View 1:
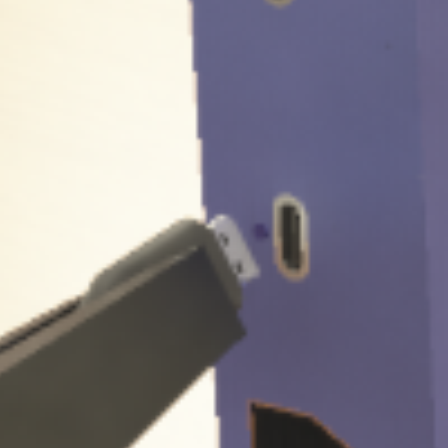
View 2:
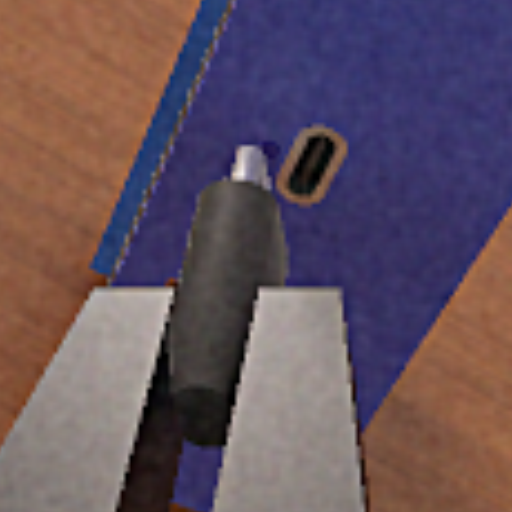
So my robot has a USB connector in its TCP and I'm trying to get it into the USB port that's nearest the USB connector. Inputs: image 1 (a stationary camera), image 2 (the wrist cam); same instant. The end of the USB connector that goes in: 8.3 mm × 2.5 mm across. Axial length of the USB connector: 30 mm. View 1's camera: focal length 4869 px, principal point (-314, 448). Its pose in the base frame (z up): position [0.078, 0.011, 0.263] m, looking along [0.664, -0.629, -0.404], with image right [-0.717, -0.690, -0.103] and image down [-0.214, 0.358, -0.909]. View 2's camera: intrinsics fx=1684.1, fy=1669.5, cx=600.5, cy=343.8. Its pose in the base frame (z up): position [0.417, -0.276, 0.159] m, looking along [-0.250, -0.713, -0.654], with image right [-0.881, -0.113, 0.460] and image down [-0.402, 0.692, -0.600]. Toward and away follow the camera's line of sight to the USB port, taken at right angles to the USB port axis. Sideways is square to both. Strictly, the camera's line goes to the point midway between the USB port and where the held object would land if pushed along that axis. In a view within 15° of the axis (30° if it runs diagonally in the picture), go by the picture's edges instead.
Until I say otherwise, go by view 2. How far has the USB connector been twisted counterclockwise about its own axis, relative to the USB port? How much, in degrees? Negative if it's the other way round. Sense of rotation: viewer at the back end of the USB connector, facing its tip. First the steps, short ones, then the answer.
Across its tip, its midline runs from (242, 176) to (268, 176)
Matched to the USB port, that would run from (243, 172) to (268, 181)
So it's rolled about 27° counterclockwise
Final answer: 27

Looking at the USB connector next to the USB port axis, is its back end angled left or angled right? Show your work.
Tip at (255, 176)
30 mm back along its center line: (205, 417)
If it were straight, that would be at (172, 406)
The difference has a component of 34.3 px right
At about 12.44 px/mm, that's 34.3 / 12.44 = 2.8 mm
Its back end leans asin(2.8 / 30) = 5° that way, so its tip points left
Final answer: Right

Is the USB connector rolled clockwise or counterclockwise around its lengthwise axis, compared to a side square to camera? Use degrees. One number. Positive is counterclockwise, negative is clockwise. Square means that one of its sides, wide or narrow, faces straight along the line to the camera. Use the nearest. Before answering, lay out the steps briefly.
Across its tip, its midline runs from (242, 176) to (268, 176)
Square to the camera, that would run from (242, 173) to (268, 179)
So it's rolled about 17° counterclockwise
Final answer: 17

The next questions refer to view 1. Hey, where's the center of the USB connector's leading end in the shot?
(238, 246)

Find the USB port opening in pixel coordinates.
(291, 237)

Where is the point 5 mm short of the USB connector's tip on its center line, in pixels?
(215, 261)

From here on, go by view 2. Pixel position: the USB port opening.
(311, 166)

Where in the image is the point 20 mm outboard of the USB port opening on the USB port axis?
(265, 307)

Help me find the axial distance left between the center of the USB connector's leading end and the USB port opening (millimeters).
4.1 mm

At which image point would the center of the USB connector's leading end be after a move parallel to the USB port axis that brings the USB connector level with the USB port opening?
(265, 149)

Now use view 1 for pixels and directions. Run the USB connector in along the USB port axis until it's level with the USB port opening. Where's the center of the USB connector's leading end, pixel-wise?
(259, 234)

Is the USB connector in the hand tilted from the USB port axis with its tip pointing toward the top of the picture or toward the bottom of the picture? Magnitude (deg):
Up, 3°
